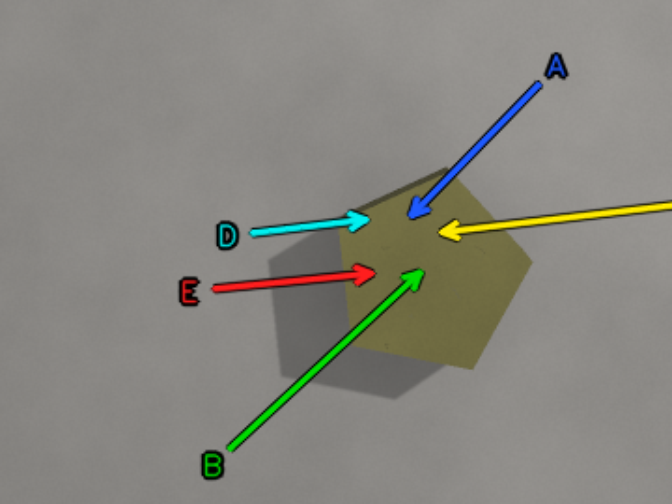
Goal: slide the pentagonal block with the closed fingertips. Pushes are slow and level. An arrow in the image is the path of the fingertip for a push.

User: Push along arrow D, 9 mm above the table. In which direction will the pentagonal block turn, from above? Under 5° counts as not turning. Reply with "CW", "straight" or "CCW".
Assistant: CW

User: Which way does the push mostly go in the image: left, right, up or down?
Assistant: right
